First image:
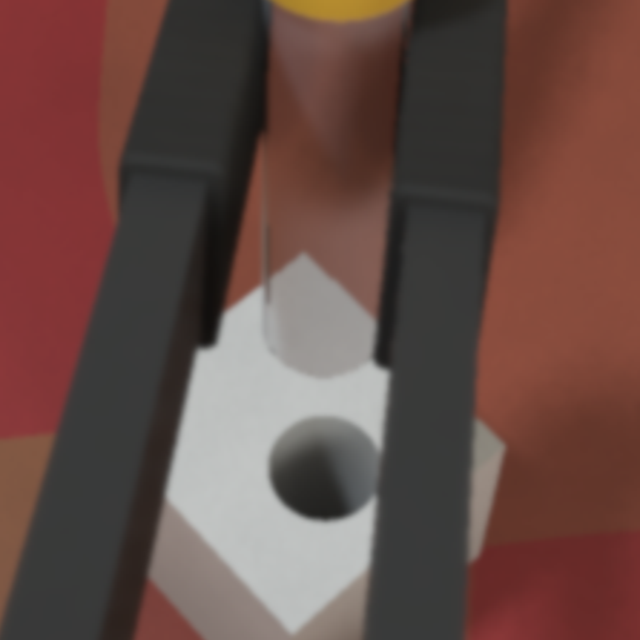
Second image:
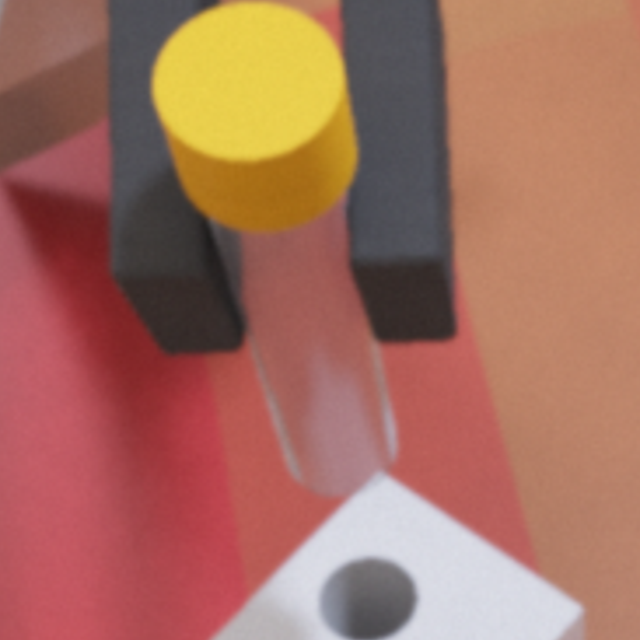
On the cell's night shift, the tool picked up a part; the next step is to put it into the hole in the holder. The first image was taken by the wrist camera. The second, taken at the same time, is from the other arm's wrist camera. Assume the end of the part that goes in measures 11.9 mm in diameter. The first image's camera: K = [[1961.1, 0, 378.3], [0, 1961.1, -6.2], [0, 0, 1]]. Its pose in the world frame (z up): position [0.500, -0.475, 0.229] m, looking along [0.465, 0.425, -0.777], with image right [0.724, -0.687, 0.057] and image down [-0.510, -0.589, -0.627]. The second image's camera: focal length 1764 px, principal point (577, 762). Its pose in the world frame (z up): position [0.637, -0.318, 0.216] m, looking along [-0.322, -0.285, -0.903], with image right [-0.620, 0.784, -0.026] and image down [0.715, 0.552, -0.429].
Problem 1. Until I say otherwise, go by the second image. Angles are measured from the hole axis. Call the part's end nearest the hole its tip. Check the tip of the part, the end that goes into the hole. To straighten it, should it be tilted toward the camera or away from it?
Toward the camera
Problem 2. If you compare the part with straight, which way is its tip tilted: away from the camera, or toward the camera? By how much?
Away from the camera, 7 degrees
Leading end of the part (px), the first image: (323, 331)
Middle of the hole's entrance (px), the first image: (324, 467)
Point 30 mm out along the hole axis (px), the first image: (335, 332)
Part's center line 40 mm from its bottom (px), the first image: (334, 41)
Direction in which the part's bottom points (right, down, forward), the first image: [-0.04, 0.72, 0.69]
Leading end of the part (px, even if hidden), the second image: (341, 451)
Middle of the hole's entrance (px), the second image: (368, 599)
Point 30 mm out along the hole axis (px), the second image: (331, 456)
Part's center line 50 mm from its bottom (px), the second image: (266, 152)
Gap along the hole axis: 30.4 mm
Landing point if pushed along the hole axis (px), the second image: (378, 597)
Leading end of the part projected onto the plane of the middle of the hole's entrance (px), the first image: (313, 468)
